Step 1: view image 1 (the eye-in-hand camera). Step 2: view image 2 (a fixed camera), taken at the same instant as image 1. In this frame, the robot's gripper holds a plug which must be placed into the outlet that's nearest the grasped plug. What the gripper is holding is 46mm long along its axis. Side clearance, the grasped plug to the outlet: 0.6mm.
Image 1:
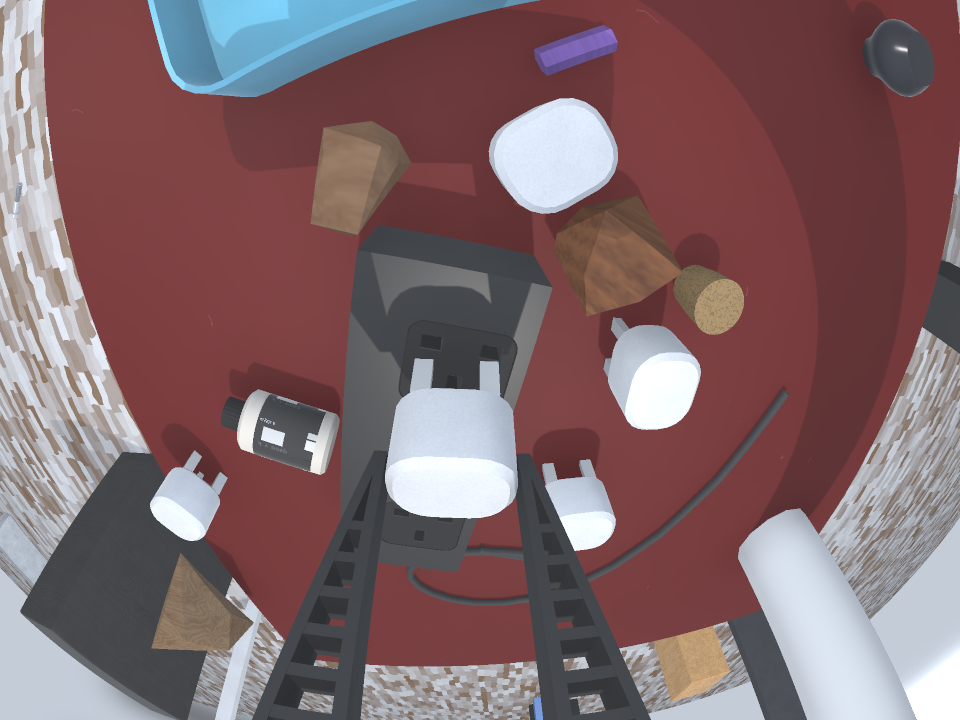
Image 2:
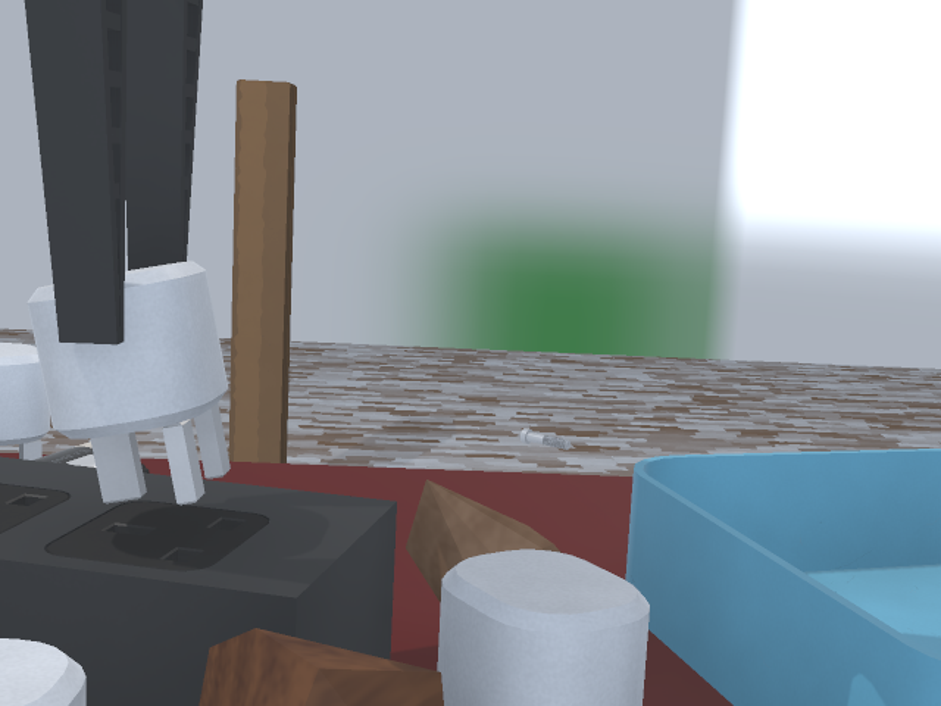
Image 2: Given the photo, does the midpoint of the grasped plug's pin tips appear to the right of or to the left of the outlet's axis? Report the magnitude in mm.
left, 0.4 mm

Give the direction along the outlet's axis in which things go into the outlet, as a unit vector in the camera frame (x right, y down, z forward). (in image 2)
[-0.05, 0.99, 0.16]

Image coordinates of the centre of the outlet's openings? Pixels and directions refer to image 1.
[456, 370]

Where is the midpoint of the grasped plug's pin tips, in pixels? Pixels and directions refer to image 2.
[160, 494]

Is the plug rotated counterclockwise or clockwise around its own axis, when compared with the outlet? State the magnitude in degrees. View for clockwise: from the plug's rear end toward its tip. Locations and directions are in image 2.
counterclockwise, 9.8 degrees

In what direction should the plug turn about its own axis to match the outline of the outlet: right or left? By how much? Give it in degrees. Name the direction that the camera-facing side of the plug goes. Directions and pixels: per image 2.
left, 9.8 degrees

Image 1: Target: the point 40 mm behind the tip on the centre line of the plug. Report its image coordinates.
[451, 478]

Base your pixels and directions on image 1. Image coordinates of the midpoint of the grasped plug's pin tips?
[456, 383]

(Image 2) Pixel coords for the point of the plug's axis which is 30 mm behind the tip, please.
[132, 351]

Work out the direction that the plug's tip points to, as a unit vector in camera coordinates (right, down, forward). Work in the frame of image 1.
[0.00, -0.67, 0.75]

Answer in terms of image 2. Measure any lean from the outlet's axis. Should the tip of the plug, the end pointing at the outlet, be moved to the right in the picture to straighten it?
No

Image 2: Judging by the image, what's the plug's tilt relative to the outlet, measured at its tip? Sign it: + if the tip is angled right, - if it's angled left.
11.3°

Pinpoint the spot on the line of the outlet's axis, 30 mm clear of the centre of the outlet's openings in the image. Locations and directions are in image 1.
[456, 419]

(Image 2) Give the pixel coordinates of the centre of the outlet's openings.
[162, 533]

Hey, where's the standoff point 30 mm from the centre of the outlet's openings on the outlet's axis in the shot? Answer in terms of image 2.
[164, 391]

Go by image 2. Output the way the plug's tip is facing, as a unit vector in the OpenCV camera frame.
[0.16, 0.98, 0.12]

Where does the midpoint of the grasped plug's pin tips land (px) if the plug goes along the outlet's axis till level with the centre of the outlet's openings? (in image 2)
[160, 532]

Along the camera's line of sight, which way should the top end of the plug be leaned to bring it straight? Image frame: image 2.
Toward the camera

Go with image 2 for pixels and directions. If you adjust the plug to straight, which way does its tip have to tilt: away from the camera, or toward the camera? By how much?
Away from the camera, 4.9 degrees

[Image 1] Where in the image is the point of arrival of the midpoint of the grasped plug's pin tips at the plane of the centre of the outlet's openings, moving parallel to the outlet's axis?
[456, 371]
